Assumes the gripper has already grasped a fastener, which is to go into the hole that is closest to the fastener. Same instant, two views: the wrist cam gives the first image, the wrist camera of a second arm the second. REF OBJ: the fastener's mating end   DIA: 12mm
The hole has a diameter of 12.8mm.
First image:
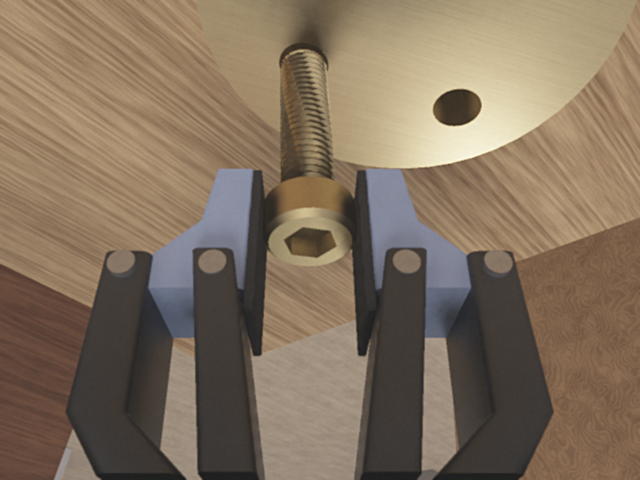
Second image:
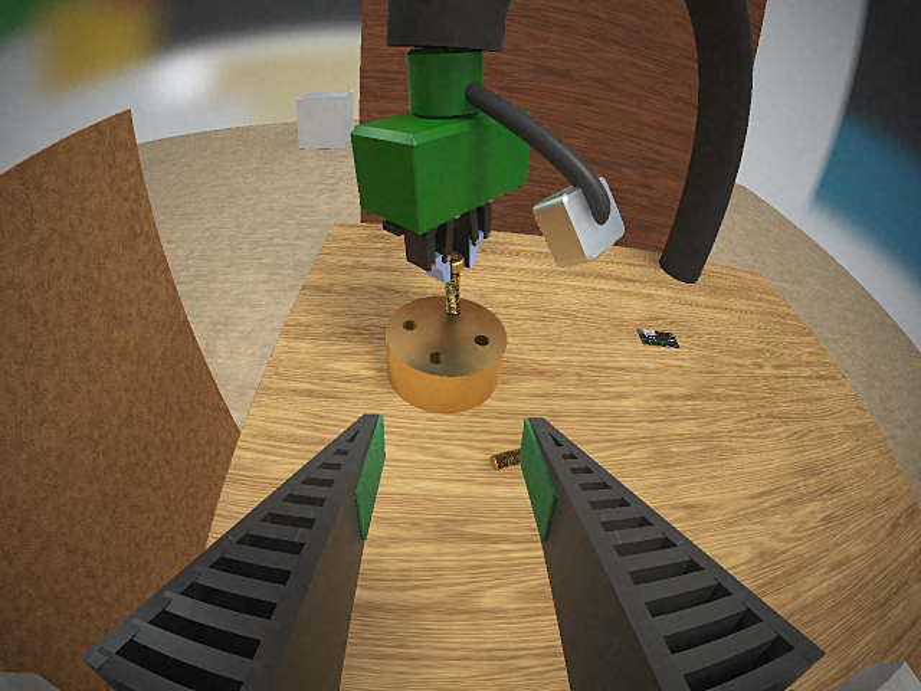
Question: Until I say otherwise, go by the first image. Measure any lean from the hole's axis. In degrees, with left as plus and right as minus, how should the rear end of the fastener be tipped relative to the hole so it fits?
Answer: +8°
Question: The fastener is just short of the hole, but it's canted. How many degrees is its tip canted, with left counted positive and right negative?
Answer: +8°
